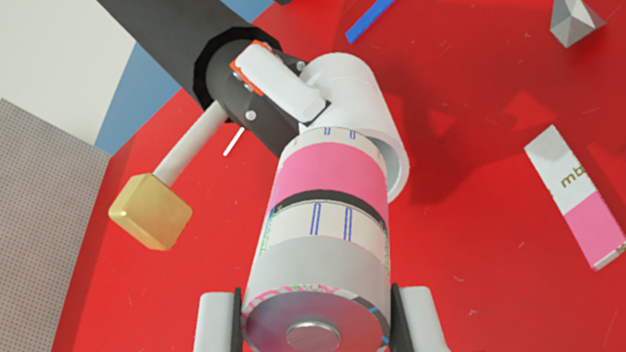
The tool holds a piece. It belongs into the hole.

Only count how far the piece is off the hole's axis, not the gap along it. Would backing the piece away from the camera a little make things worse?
No

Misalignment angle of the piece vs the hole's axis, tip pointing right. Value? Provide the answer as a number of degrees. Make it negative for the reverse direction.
9

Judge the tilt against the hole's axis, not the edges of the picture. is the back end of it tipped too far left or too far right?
left

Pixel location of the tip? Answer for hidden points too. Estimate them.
(332, 172)

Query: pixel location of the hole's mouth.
(357, 174)

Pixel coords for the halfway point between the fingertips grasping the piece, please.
(315, 305)

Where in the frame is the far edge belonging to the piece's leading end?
(341, 213)

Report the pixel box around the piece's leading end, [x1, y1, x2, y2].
[279, 125, 386, 213]

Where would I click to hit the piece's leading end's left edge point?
(280, 178)

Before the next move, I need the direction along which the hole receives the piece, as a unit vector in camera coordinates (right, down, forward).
[0.00, -0.54, 0.84]

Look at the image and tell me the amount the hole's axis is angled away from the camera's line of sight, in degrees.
37°

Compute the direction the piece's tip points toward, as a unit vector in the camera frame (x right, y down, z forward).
[0.16, -0.54, 0.82]

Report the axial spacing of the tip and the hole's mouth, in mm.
29 mm

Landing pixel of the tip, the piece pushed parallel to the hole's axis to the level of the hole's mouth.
(324, 125)
